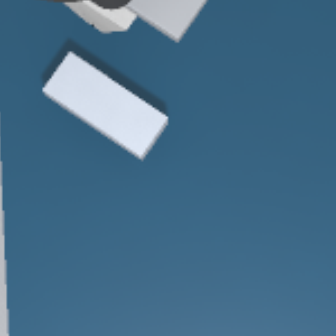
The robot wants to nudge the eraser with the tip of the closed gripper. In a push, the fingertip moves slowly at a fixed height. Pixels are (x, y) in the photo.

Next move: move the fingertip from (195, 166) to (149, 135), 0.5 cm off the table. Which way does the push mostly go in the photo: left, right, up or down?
left

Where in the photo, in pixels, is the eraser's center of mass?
(106, 106)

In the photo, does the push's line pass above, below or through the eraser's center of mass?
Through it

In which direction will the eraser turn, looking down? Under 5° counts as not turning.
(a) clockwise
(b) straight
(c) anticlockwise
b
